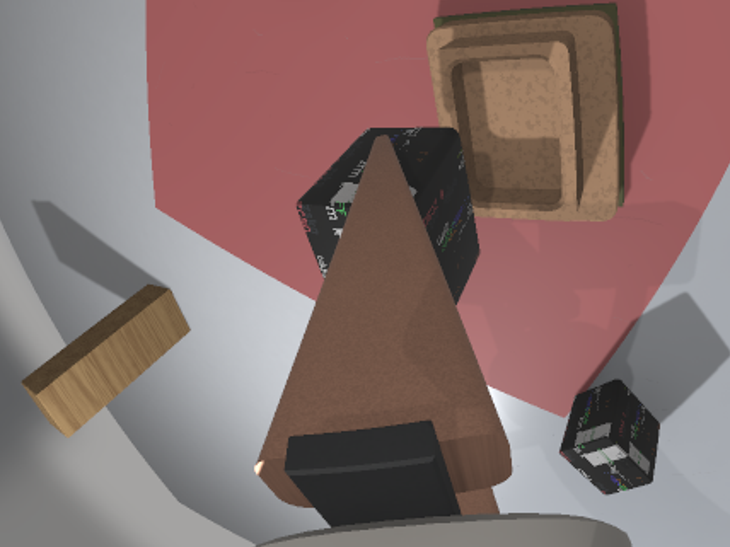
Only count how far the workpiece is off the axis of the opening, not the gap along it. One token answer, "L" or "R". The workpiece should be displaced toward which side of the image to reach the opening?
R
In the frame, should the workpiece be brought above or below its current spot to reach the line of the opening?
Above
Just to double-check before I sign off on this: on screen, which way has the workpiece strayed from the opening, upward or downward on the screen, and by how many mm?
Downward, 15.9 mm
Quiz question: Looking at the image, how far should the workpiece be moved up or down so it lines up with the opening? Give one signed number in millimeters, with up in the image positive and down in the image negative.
+15.9 mm
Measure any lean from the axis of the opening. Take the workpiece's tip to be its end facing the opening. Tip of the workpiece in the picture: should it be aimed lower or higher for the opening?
lower
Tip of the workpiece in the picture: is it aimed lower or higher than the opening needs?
higher
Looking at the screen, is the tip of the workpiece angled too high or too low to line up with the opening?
Too high
